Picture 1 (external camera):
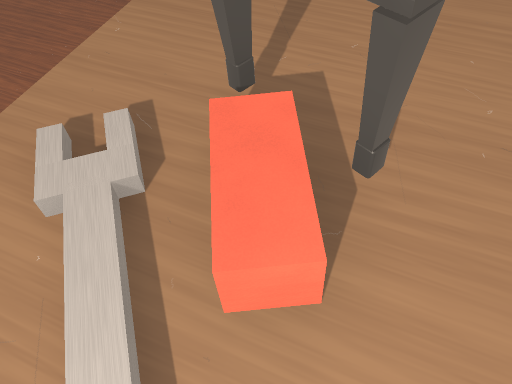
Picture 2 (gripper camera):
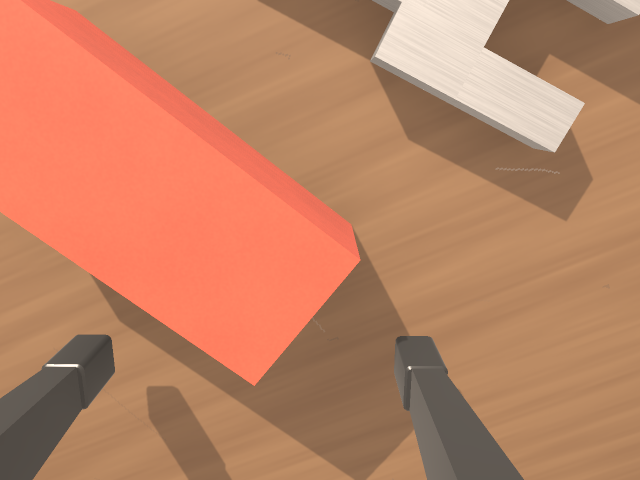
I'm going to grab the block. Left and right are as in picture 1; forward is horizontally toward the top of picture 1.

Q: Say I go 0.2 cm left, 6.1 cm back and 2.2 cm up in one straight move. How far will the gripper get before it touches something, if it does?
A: About 2.8 cm
